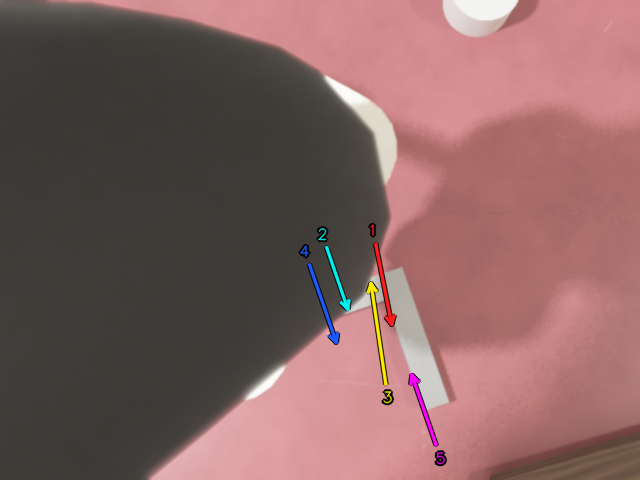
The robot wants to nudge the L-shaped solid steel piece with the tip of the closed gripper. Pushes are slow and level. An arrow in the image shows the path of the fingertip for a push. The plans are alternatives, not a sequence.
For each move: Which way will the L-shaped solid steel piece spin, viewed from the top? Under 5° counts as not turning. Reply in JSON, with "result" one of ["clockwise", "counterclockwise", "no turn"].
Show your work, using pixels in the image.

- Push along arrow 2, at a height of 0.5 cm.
Center of mass: (392, 325)
Path: (326, 247) to (347, 309)
Looking along the push, its line passes 2.2 cm right of the center of mass.
Pushing on the right turns it counterclockwise.
Answer: {"result": "counterclockwise"}

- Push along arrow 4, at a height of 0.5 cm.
Center of mass: (392, 325)
Path: (309, 264) to (336, 342)
Looking along the push, its line passes 3.4 cm right of the center of mass.
Pushing on the right turns it counterclockwise.
Answer: {"result": "counterclockwise"}
